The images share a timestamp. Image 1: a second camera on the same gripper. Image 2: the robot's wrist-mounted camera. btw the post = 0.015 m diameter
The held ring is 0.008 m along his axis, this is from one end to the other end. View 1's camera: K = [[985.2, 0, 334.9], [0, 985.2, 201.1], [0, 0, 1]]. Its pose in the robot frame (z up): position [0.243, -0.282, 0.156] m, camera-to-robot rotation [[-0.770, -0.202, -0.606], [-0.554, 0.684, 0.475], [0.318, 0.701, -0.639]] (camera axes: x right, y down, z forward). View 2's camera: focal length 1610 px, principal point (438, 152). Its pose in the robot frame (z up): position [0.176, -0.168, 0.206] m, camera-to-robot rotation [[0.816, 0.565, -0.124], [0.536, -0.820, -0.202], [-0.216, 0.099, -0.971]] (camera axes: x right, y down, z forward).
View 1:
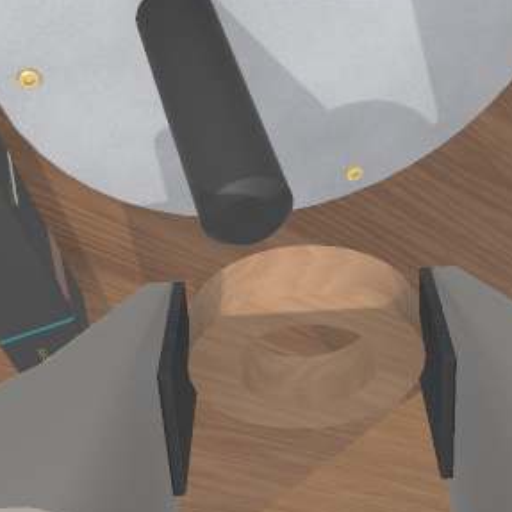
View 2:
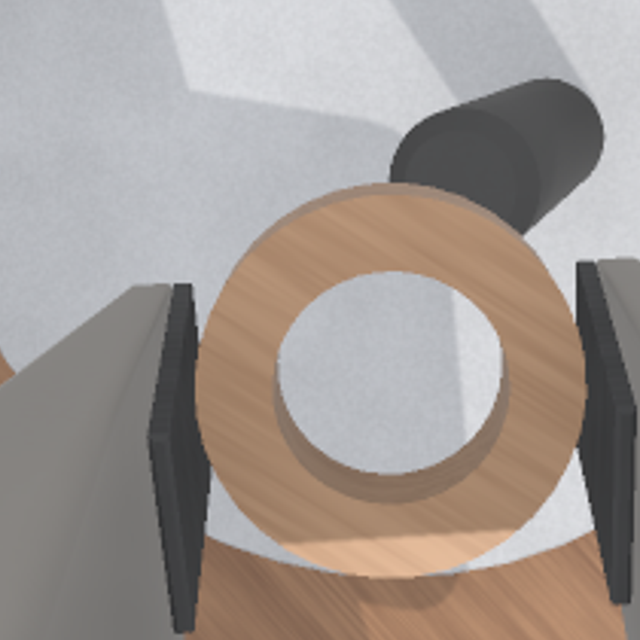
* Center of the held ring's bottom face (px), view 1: (304, 317)
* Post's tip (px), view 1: (251, 221)
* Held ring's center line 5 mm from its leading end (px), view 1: (306, 349)
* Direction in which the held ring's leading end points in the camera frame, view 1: [-0.06, -0.73, 0.68]
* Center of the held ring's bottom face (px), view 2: (390, 365)
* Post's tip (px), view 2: (459, 187)
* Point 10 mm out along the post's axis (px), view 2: (437, 200)
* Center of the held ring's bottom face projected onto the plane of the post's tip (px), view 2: (460, 299)
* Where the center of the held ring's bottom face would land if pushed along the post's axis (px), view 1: (248, 171)
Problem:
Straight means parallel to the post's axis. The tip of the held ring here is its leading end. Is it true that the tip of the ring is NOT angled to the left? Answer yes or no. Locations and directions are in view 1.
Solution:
yes
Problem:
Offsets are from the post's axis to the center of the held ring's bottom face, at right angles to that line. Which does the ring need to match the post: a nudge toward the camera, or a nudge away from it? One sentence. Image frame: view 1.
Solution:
It needs a nudge away from the camera.
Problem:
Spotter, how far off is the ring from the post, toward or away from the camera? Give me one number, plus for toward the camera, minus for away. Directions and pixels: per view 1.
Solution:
+10.6 mm
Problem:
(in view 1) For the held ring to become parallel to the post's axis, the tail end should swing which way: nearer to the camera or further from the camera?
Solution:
Further
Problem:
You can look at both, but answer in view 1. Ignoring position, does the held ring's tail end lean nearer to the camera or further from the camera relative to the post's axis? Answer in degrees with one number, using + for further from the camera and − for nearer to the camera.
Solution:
-4
